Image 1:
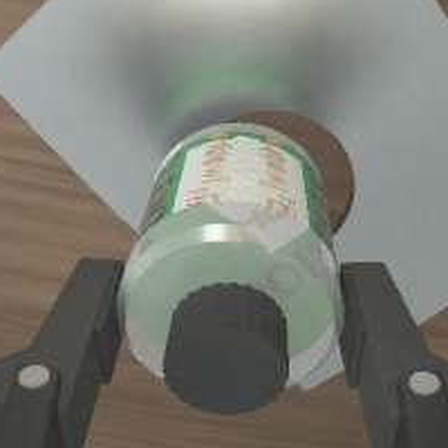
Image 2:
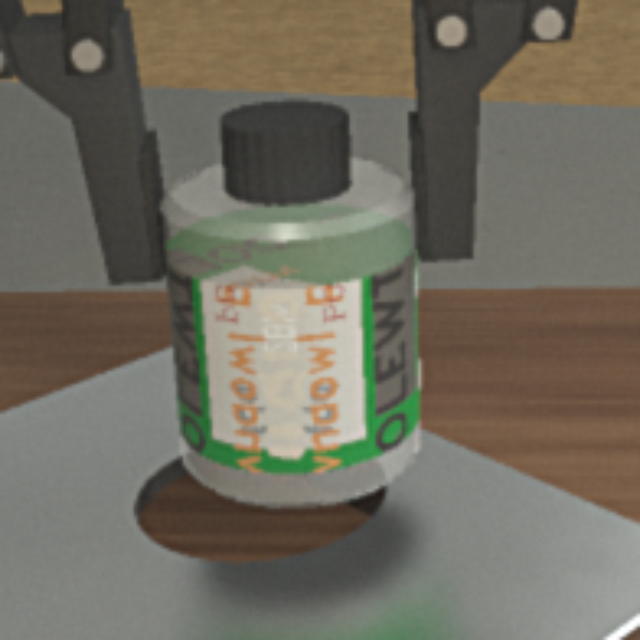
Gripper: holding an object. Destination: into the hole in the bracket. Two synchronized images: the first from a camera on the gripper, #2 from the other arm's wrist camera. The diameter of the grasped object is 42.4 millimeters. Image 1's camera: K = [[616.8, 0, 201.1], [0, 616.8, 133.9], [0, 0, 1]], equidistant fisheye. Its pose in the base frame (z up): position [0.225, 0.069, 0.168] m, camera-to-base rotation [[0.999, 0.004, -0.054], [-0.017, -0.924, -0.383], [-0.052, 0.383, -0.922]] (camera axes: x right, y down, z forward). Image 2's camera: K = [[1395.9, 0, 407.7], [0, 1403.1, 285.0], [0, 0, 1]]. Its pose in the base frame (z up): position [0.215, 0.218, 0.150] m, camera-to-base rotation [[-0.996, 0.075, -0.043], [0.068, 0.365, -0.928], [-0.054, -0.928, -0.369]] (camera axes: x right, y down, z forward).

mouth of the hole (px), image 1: [269, 192]
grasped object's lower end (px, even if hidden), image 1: [238, 198]
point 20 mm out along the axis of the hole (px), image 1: [273, 231]
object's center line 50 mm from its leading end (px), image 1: [228, 329]
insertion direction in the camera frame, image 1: [0.05, -0.38, 0.92]
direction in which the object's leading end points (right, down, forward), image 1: [0.09, -0.39, 0.92]
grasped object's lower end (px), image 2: [302, 452]
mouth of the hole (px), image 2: [261, 492]
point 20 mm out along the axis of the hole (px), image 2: [251, 393]
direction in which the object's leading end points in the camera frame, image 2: [0.02, 0.93, 0.36]
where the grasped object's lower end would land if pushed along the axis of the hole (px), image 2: [306, 496]
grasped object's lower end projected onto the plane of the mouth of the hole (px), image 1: [238, 182]
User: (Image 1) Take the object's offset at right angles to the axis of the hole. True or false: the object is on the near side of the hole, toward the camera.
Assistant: True
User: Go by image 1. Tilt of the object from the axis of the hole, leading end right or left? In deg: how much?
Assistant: right, 2.0°
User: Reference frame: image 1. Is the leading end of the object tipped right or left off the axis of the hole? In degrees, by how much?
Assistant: right, 2.0°
